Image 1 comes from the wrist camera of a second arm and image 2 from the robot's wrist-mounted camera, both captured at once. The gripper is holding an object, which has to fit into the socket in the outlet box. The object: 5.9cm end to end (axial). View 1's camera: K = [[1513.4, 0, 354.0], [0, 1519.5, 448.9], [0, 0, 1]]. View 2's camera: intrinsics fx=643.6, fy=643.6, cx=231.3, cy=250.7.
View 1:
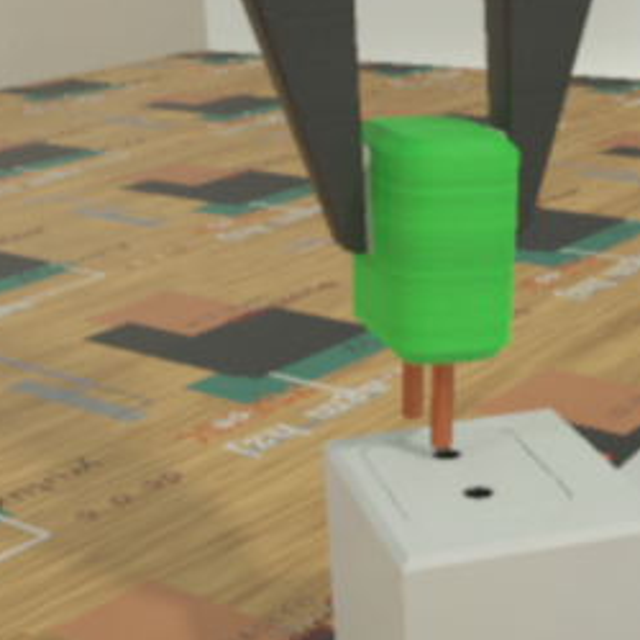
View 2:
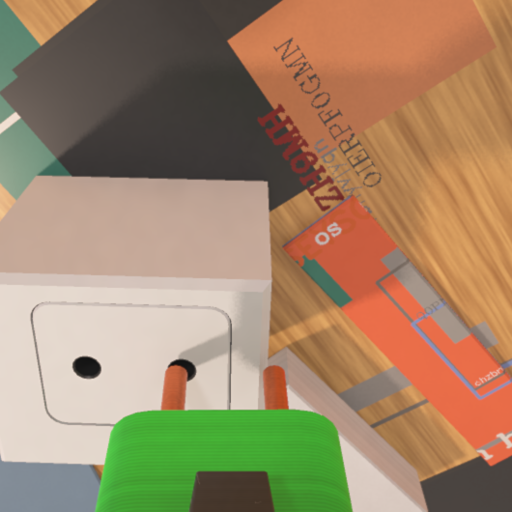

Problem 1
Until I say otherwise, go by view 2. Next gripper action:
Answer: Tilt the object's back end 2.8° left and 3.7° towards the camera, pivoting on its tip. Shift the object 17.7 mm left and 4.2 mm away from the camera. Then guide it straight in.
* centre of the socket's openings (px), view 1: [462, 473]
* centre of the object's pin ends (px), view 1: [426, 431]
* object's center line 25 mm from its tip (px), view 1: [429, 306]
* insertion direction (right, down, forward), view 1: [0.05, 0.92, 0.38]
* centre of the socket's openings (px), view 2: [134, 369]
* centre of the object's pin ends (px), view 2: [224, 372]
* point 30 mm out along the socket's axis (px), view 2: [103, 490]
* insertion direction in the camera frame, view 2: [0.03, -0.48, 0.88]
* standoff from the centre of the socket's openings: 1.8 mm
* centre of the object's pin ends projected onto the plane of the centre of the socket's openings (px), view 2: [225, 366]
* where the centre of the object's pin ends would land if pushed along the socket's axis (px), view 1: [426, 439]
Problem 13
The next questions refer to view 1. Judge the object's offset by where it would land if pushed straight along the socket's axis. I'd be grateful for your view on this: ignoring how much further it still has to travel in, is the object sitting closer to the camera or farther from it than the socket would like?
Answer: farther
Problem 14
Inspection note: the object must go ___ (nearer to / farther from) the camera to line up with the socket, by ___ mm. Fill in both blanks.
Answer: Nearer to, 17.0 mm
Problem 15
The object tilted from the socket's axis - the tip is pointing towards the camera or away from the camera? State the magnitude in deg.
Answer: 3.3° towards
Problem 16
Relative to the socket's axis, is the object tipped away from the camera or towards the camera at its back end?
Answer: away
